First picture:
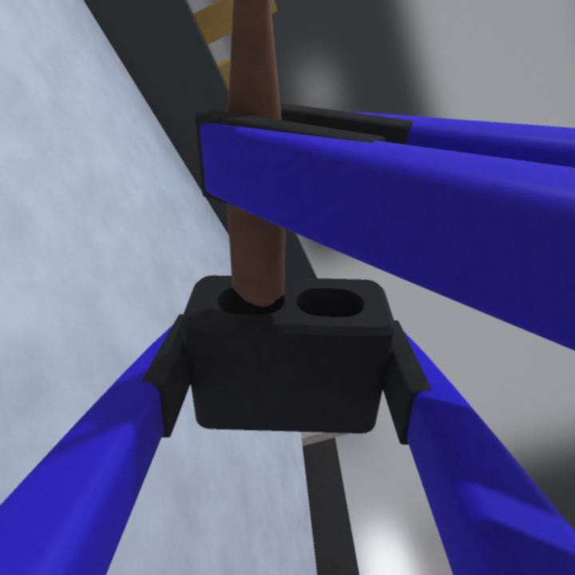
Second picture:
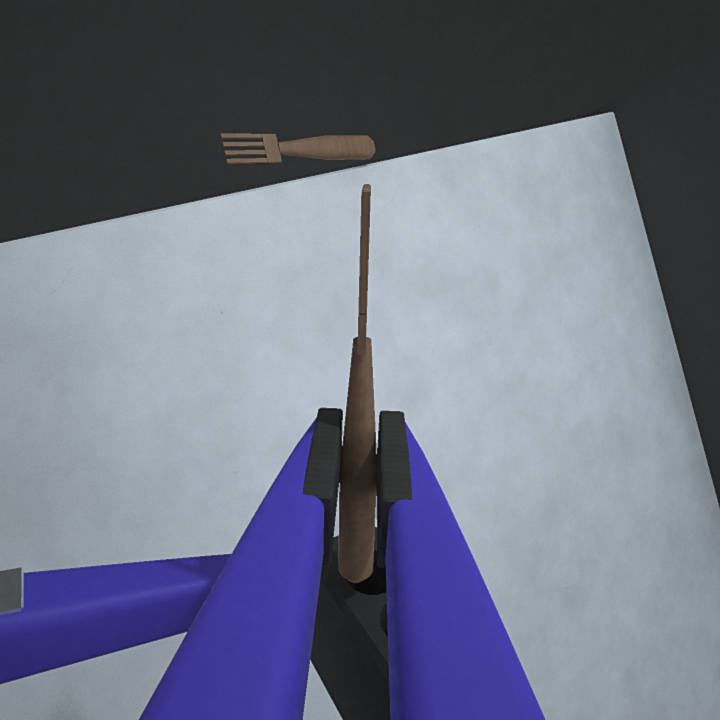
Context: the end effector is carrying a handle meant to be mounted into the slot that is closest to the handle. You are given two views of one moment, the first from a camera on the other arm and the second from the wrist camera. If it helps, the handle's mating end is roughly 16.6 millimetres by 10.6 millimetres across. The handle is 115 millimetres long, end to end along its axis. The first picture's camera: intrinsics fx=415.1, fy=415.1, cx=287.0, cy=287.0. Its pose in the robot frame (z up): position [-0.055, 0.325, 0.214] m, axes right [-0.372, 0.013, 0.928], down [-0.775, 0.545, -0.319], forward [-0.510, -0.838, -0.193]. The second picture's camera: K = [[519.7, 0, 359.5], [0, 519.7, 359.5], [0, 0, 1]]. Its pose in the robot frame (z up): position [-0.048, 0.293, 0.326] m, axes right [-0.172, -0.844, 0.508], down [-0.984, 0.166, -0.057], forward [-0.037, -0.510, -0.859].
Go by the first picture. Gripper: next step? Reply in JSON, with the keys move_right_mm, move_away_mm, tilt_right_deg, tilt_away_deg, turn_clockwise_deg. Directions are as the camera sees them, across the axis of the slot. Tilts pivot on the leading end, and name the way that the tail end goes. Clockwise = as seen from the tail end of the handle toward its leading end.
{"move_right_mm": -2.2, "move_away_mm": 6.2, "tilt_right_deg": 0, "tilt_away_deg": 1, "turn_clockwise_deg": -32}

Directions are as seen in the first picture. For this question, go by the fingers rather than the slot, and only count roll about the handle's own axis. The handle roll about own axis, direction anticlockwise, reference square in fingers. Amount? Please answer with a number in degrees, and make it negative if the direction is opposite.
0
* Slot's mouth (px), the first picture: (251, 299)
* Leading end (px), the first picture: (258, 298)
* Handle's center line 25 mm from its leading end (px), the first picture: (256, 222)
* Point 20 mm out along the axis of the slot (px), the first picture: (249, 244)
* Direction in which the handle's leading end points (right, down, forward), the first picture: [-0.02, 0.83, 0.56]
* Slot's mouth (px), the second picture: (366, 569)
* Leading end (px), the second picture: (355, 570)
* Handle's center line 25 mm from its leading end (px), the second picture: (357, 505)
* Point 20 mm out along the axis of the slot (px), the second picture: (369, 520)
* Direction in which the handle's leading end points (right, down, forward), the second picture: [-0.02, 0.92, 0.38]
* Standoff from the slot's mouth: 4.8 mm
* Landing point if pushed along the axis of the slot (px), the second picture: (355, 581)
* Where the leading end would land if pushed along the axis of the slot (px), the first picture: (258, 310)
